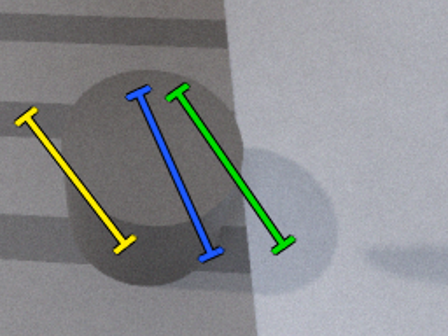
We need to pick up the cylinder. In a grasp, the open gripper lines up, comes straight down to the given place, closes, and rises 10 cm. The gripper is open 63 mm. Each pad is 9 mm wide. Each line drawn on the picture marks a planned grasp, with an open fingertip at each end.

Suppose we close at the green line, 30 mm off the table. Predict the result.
A finger catches its edge, and pushes it aside.
